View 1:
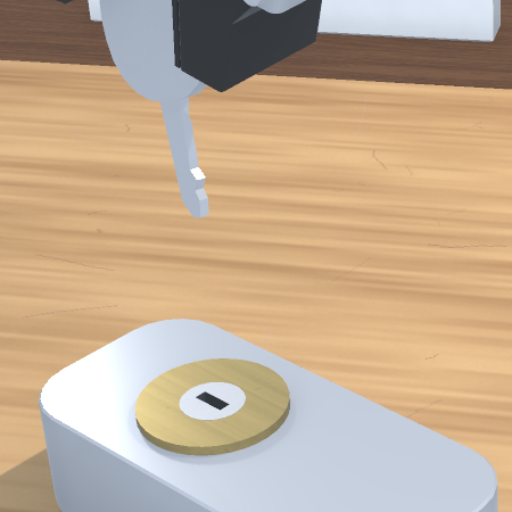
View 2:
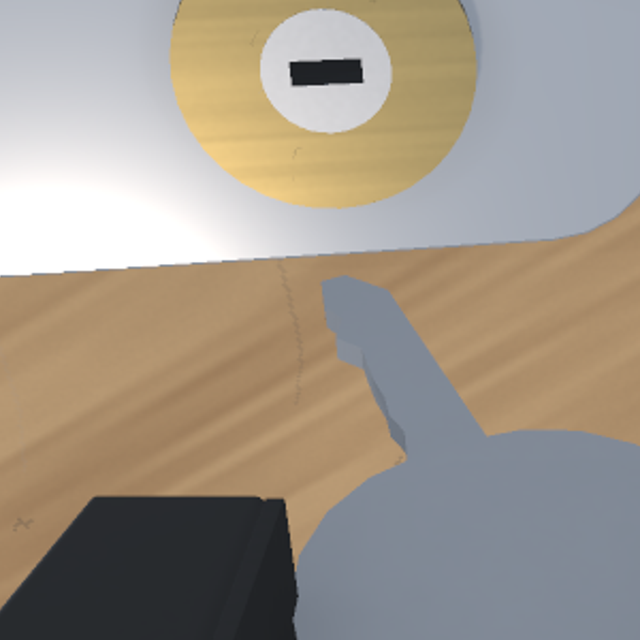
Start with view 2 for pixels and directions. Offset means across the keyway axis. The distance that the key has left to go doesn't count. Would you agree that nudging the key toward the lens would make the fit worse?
No
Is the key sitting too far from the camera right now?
Yes
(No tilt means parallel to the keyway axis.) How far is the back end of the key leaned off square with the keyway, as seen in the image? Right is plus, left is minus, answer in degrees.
19°
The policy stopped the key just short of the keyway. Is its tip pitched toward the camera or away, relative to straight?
Its tip is pitched toward the camera.
